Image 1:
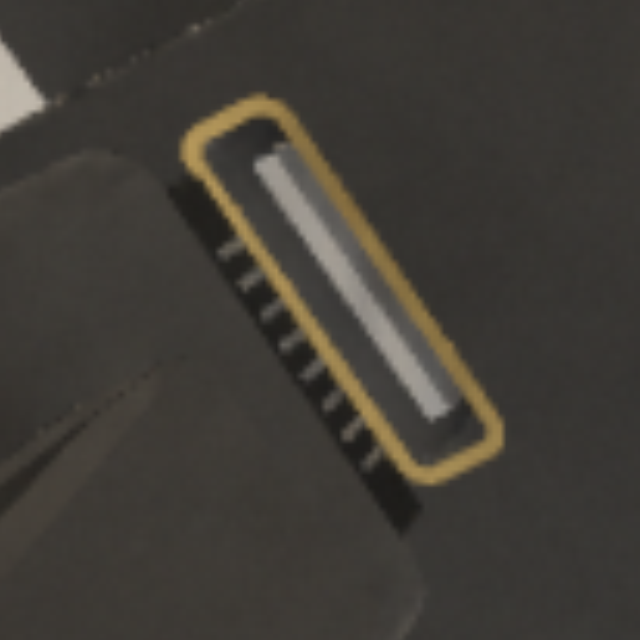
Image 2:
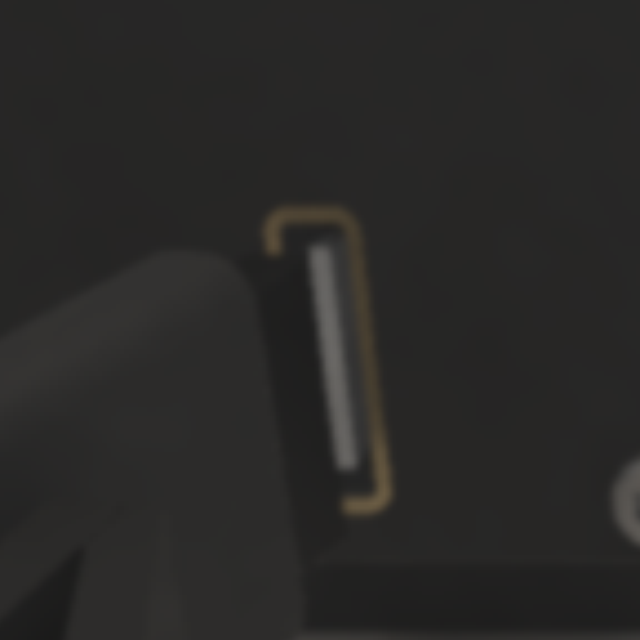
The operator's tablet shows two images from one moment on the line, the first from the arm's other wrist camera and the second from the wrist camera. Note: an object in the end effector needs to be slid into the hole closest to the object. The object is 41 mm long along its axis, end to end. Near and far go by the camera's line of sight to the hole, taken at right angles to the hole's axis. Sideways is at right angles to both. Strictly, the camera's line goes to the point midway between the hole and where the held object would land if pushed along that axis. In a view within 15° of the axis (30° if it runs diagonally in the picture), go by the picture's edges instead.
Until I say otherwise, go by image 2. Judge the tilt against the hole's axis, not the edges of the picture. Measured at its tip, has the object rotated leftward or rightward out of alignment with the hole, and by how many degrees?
Rightward, 10°
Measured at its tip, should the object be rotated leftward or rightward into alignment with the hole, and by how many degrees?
Leftward, 10°
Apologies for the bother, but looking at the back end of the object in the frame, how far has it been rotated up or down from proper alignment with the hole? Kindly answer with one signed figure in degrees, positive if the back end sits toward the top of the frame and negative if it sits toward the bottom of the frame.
-2°
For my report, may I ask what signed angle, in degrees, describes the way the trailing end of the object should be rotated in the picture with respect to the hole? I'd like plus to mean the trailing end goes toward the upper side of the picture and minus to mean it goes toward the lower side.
+2°
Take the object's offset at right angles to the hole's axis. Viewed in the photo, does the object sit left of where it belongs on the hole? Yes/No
No
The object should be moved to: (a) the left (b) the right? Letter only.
a
